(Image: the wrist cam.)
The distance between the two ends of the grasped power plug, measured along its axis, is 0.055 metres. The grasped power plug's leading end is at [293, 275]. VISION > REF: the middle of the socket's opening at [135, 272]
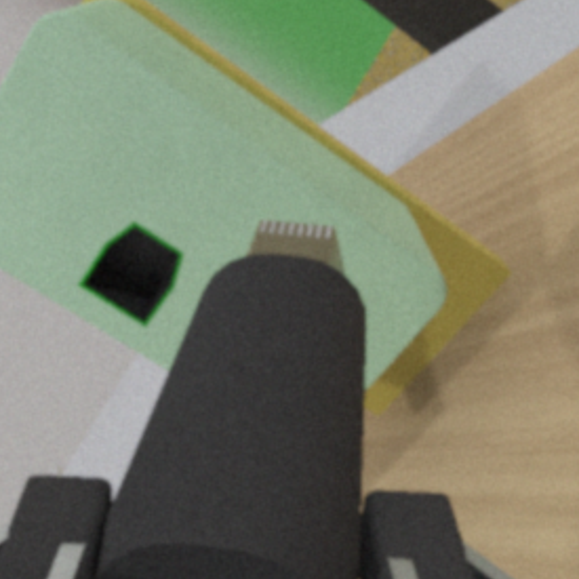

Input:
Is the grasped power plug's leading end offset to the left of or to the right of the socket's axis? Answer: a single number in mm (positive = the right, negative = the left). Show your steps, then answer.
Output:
Leading end at [293, 275], socket at [135, 272]
Gap along the axis ≈ 35.5 mm
Pushed straight in, it lands at [288, 196]
Its miss has a component of 132.7 px to the right
Scale that way ≈ 5.74 px/mm
Offset = 132.7 / 5.74 = 23.1 mm
Answer: 23.1
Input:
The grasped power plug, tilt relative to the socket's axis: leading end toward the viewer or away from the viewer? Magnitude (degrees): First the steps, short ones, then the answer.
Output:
Leading end at [293, 275]
30 mm back along its center line: [262, 417]
If it were straight, that would be at [300, 399]
The difference has a component of 27.4 px away from the viewer
At about 9.19 px/mm, that's 27.4 / 9.19 = 3.0 mm
Its tail end leans asin(3.0 / 30) = 6° that way, so its leading end points toward the viewer
Answer: 6° toward
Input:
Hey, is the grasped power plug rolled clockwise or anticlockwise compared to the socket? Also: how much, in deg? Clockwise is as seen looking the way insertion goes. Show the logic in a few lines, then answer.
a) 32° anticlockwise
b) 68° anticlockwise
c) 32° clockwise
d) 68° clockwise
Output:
Across its leading end, its midline runs from [242, 270] to [344, 281]
Matched to the socket, that would run from [251, 247] to [333, 304]
So it's rolled about 32° anticlockwise
Answer: a
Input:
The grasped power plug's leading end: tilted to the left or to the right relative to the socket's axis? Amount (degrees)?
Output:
6° right
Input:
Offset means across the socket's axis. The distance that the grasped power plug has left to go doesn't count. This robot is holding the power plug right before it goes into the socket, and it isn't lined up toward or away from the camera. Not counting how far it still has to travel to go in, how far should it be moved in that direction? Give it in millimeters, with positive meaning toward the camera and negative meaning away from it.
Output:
-20.1 mm
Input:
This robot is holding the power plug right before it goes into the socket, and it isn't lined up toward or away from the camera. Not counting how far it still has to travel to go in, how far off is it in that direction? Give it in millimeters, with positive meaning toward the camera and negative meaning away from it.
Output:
+20.1 mm
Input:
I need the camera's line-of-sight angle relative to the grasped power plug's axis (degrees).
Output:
27
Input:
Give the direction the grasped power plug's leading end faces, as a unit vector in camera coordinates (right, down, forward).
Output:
[0.16, -0.49, 0.86]
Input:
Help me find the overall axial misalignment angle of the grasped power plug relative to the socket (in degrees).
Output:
8
